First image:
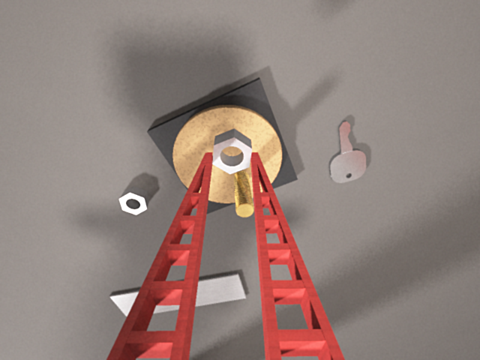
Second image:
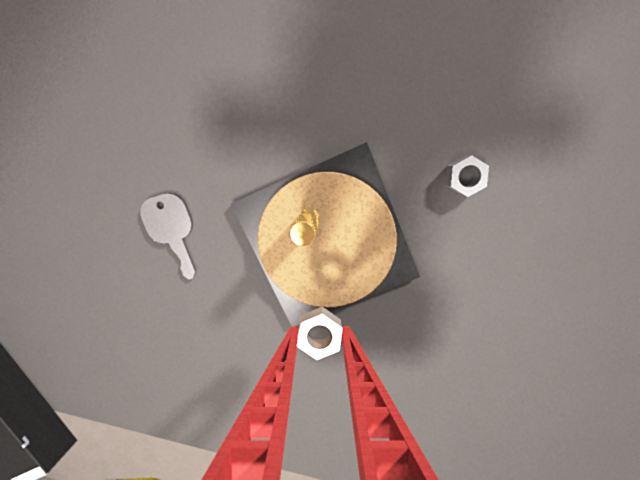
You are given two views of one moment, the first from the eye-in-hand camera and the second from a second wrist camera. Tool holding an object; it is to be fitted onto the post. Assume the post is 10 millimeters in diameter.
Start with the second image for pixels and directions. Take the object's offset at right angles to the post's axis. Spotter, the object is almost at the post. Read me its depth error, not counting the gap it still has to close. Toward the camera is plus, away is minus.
-37.0 mm
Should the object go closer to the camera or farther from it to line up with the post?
Closer
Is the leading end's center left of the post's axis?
No
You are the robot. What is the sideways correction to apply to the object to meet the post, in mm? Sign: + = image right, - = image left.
-13.2 mm
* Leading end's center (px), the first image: (232, 146)
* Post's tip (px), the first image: (245, 210)
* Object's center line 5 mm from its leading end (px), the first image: (232, 152)
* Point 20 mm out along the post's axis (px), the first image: (248, 238)
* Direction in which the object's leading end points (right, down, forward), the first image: [-0.01, -0.61, 0.79]
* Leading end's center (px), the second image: (319, 327)
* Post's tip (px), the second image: (302, 233)
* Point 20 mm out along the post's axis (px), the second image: (297, 247)
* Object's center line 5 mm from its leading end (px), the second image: (319, 333)
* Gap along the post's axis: 0.8 mm
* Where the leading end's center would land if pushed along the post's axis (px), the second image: (319, 326)
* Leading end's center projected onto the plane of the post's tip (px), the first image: (232, 145)
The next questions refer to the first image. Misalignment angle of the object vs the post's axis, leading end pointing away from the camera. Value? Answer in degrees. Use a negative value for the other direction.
-4
